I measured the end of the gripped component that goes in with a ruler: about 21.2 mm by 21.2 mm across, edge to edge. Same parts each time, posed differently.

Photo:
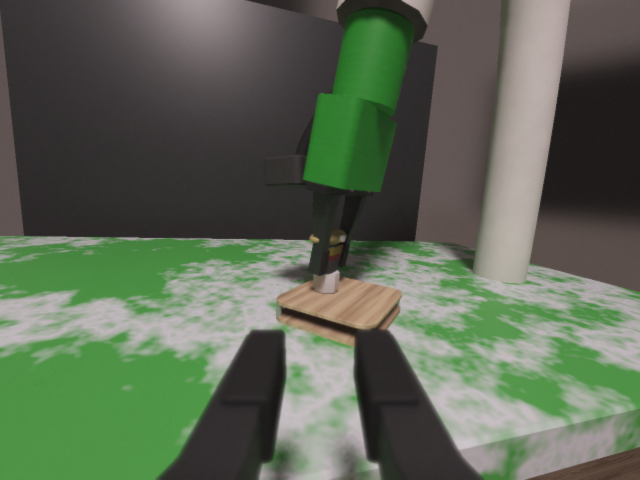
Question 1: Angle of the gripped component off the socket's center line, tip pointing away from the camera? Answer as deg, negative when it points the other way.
0
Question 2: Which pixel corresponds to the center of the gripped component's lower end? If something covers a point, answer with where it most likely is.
(325, 289)
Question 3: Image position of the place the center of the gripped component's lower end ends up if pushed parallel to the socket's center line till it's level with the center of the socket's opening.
(325, 289)

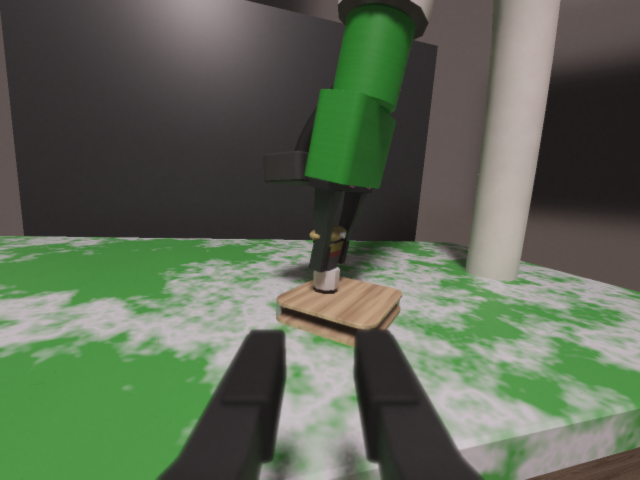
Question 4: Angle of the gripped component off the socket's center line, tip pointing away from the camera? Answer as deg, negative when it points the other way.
0
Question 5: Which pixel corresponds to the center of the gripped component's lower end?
(325, 286)
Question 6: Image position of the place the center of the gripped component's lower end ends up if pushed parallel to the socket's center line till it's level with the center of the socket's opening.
(325, 289)

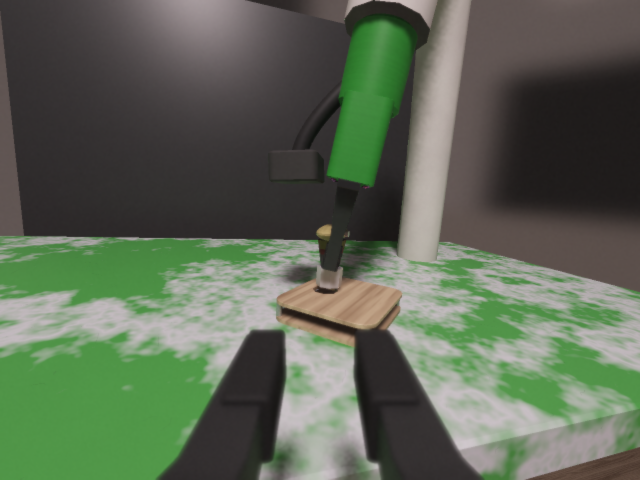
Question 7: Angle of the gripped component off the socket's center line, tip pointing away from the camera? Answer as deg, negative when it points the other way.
-2
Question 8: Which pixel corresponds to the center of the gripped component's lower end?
(328, 285)
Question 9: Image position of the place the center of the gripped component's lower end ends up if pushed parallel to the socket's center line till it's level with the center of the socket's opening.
(328, 289)

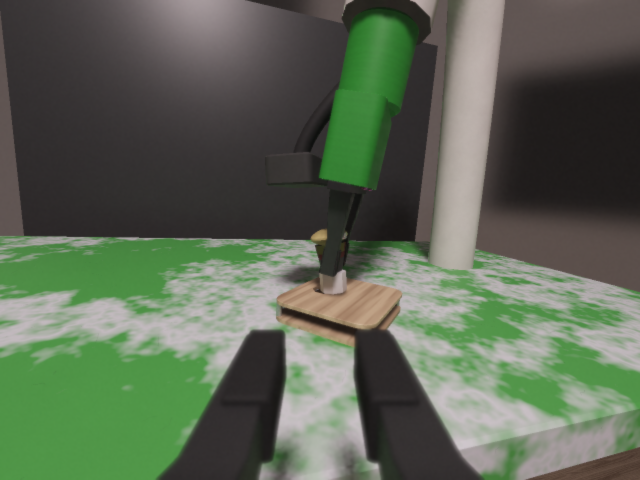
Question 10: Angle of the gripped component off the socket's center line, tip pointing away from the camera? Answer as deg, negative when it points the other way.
-4
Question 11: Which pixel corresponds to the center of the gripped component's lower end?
(333, 290)
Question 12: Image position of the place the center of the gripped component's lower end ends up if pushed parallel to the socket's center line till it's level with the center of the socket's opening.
(333, 292)
